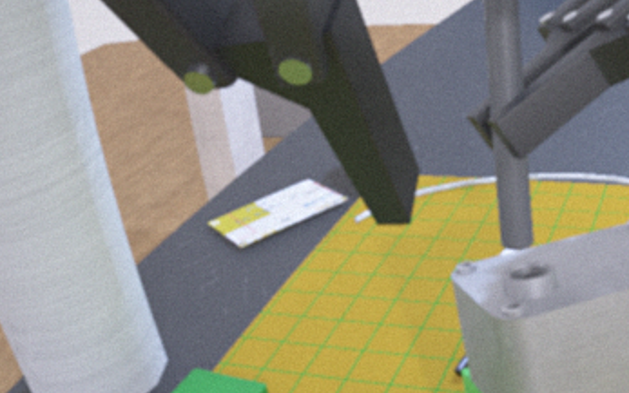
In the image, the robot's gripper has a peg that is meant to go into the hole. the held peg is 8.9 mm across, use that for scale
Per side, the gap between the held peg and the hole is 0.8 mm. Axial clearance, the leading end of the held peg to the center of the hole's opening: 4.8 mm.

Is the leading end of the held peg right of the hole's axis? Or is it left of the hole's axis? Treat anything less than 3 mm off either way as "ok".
ok
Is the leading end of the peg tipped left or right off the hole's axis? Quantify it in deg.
Left, 3°
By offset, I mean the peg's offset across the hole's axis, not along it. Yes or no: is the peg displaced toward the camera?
No
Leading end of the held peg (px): (517, 246)
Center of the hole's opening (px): (528, 270)
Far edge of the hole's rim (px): (527, 264)
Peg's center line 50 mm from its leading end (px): (504, 59)
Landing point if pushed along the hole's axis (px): (520, 262)
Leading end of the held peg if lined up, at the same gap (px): (525, 253)
